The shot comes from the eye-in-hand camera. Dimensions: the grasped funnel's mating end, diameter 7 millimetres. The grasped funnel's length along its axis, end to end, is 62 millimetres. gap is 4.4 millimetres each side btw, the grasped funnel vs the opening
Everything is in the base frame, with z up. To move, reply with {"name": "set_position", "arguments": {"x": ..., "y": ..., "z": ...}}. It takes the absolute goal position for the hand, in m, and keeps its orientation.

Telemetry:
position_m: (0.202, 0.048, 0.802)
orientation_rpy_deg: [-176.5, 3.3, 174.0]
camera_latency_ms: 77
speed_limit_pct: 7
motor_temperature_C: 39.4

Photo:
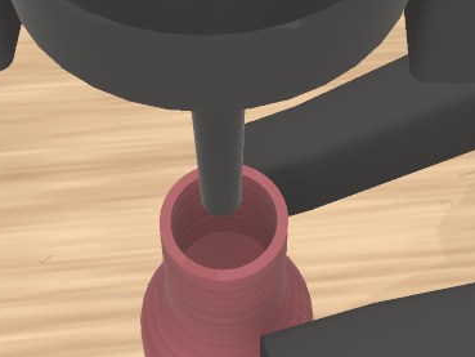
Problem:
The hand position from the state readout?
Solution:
(0.202, 0.048, 0.802)
